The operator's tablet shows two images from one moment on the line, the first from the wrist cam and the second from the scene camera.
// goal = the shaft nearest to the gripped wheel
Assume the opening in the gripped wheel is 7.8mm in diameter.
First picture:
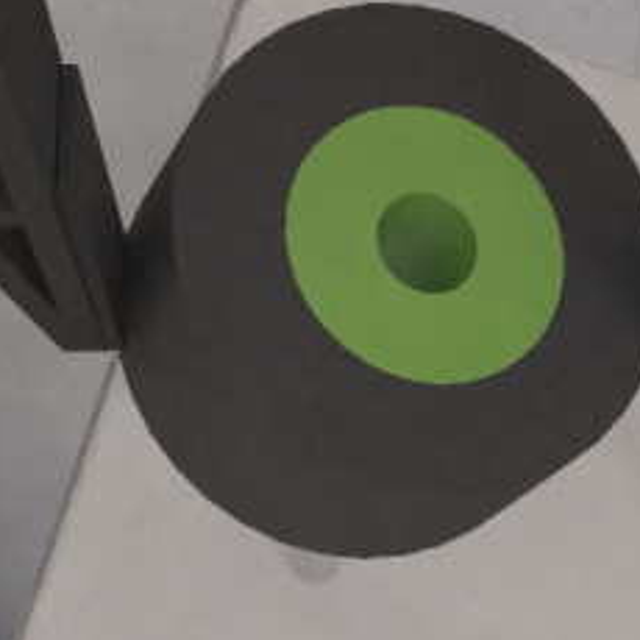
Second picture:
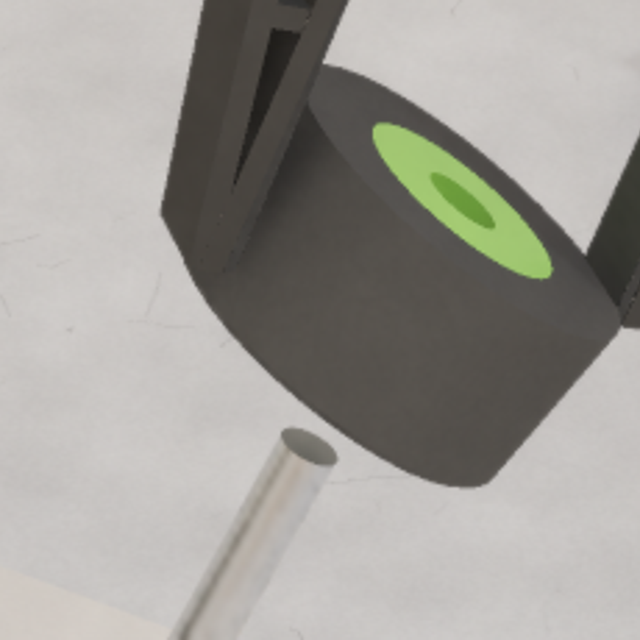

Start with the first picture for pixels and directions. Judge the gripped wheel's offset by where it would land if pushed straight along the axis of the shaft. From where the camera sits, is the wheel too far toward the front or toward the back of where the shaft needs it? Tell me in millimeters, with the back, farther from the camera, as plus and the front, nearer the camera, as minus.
-1 mm
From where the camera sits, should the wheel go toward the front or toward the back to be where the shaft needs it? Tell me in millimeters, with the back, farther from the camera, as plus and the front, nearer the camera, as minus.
+1 mm
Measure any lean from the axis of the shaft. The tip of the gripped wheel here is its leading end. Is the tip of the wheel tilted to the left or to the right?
The tip is tilted to the left.
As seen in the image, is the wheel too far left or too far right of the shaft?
Too far left
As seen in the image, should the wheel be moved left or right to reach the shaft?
Right
